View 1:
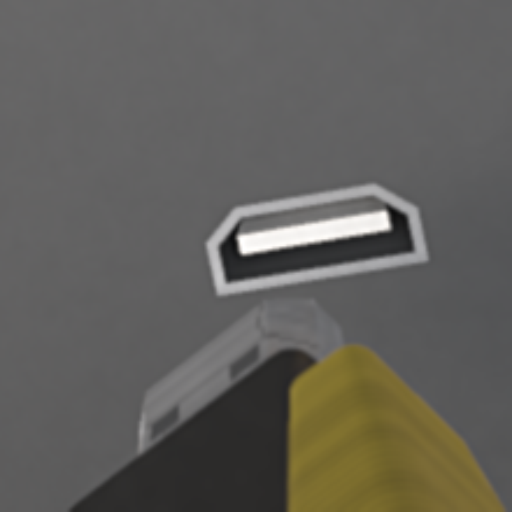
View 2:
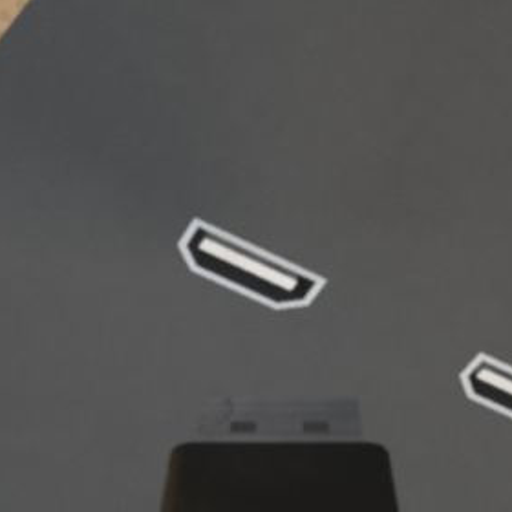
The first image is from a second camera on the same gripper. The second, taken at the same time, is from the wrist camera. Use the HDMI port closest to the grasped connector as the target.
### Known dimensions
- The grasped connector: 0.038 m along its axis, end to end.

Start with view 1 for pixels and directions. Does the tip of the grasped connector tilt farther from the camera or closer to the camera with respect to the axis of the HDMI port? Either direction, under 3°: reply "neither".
closer
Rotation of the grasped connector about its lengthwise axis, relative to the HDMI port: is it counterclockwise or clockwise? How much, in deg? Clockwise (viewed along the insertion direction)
counterclockwise, 29°
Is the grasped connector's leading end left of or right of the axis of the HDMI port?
left
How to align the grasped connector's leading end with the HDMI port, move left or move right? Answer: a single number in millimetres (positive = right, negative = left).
+5
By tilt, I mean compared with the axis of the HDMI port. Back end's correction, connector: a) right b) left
b
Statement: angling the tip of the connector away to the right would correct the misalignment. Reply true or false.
true
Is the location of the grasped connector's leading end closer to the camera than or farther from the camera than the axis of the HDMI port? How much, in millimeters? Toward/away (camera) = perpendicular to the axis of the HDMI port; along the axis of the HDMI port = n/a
farther, 1 mm
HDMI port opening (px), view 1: (313, 237)
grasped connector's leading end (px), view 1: (229, 367)
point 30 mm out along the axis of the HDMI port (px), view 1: (302, 479)
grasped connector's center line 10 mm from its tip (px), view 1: (232, 493)
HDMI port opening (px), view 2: (247, 269)
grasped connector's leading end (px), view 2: (279, 417)
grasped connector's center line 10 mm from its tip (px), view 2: (279, 498)
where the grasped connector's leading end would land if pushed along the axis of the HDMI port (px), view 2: (287, 288)
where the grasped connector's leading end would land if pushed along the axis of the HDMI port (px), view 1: (248, 247)
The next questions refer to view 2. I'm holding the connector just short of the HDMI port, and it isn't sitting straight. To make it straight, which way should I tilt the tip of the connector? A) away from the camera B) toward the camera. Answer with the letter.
B
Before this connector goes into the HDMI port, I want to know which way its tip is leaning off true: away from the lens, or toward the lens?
Away from the lens
